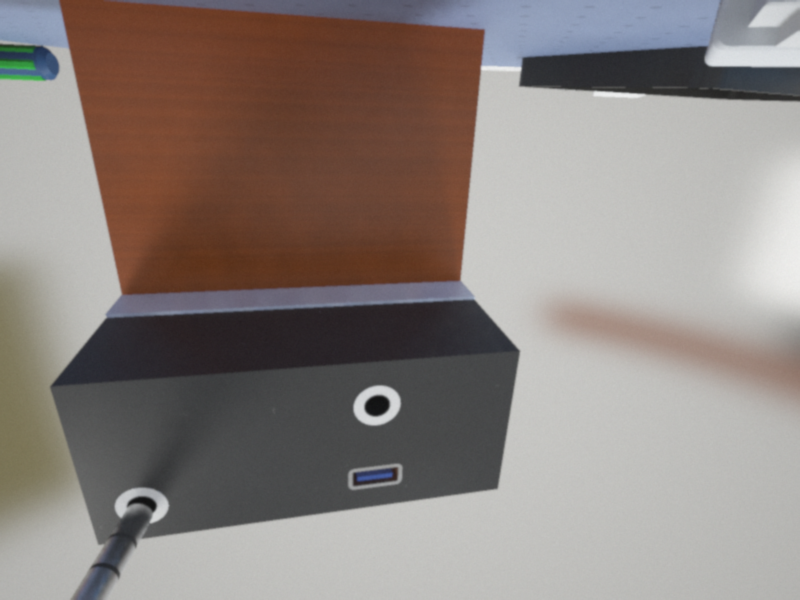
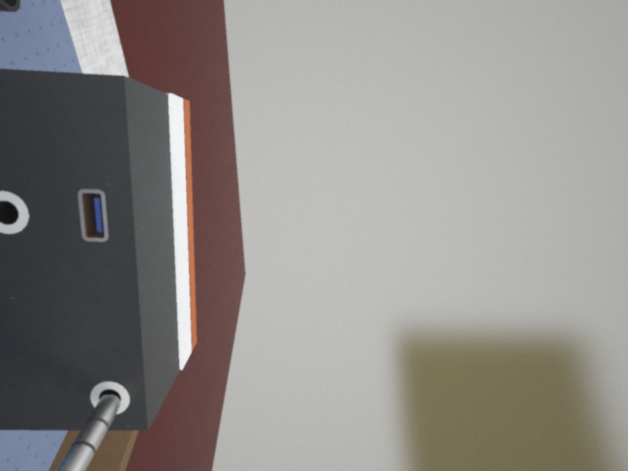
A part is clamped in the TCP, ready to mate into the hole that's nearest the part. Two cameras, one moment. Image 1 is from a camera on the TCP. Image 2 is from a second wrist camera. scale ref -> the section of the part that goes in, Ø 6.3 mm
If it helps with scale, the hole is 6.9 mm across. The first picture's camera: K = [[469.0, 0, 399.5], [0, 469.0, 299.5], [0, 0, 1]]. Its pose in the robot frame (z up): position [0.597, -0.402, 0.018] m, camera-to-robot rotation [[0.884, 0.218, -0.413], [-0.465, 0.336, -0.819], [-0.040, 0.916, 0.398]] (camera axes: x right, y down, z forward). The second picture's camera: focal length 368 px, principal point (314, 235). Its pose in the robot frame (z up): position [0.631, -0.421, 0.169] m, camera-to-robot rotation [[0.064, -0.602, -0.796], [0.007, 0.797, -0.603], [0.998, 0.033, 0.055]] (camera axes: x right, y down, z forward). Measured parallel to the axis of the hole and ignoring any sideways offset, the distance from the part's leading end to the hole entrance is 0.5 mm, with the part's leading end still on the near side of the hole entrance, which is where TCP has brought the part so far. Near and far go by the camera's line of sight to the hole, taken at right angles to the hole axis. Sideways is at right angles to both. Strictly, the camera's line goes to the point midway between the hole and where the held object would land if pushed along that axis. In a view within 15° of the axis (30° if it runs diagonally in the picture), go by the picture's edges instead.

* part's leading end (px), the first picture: (141, 510)
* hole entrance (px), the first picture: (142, 506)
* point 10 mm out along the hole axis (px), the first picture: (129, 541)
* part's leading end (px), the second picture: (112, 399)
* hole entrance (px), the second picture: (110, 398)
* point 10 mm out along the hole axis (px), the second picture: (93, 421)
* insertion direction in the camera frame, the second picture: [-0.05, -0.23, 0.97]
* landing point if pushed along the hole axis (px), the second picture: (112, 398)
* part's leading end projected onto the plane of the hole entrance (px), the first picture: (142, 508)

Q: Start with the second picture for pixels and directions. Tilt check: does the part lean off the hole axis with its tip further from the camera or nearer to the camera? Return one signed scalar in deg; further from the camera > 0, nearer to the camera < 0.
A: -8

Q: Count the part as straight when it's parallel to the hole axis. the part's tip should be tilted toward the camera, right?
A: no

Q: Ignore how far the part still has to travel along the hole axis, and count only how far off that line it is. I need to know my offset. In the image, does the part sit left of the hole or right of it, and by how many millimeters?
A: Right of it, 0.8 mm

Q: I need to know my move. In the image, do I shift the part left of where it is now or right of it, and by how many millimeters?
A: Left of it, 0.8 mm

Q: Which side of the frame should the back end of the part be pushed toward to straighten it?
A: Left

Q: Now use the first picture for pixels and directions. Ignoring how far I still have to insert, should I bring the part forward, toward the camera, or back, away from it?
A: I should bring it forward.

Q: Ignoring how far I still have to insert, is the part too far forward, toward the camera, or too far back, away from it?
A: It's too far back.
